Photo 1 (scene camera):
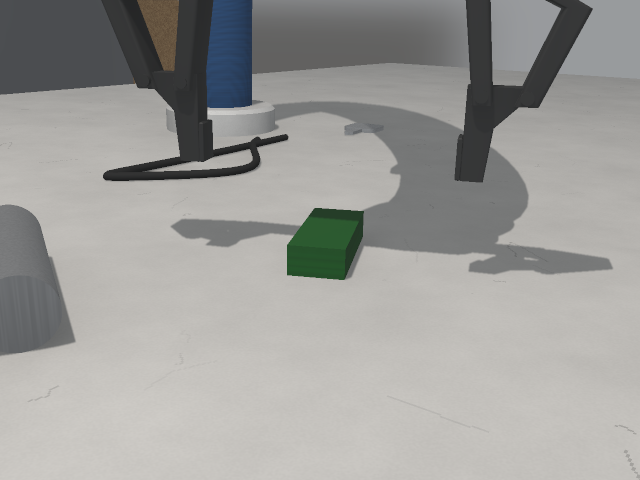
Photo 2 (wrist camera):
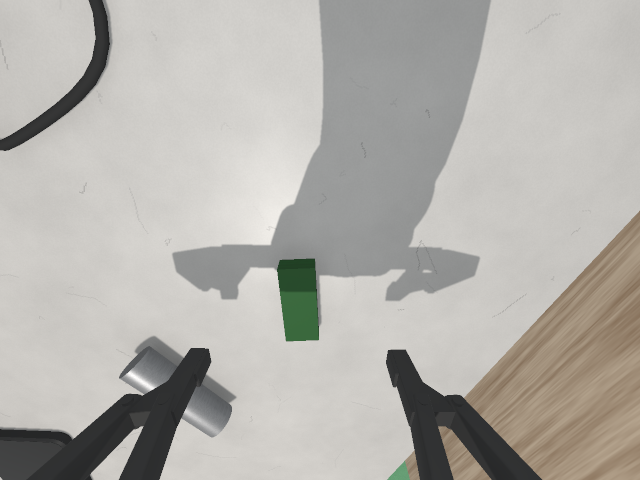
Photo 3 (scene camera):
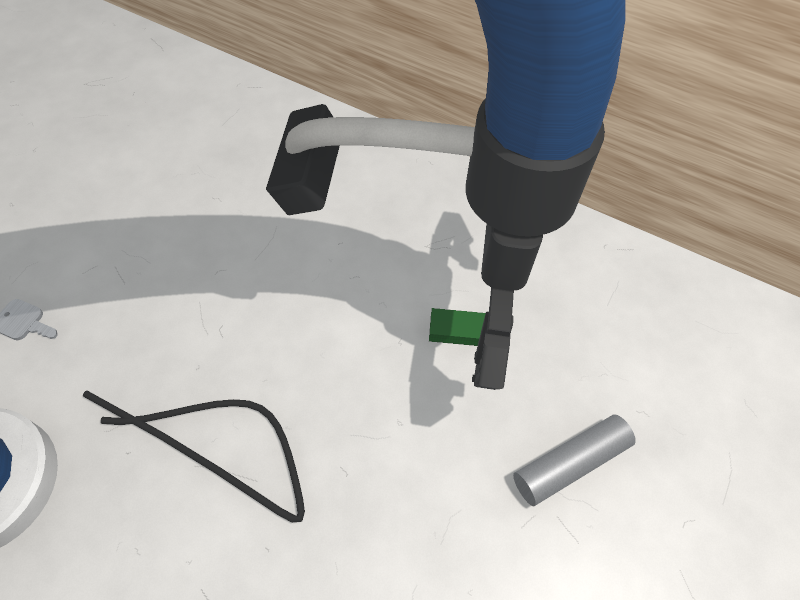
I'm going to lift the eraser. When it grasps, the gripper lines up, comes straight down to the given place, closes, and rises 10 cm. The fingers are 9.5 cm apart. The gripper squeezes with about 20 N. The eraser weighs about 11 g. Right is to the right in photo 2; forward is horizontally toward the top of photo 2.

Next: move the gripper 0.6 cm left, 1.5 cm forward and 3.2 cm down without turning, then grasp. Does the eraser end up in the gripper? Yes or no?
Yes
